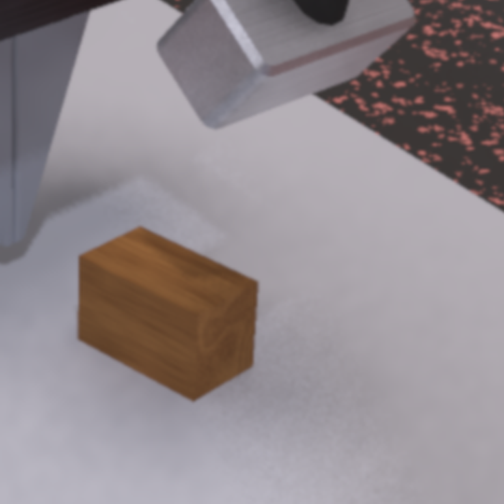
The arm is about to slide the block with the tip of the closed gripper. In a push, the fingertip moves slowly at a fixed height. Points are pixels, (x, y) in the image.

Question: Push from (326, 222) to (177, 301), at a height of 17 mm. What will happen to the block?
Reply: It slides, and turns clockwise by about 35° (seen from above).
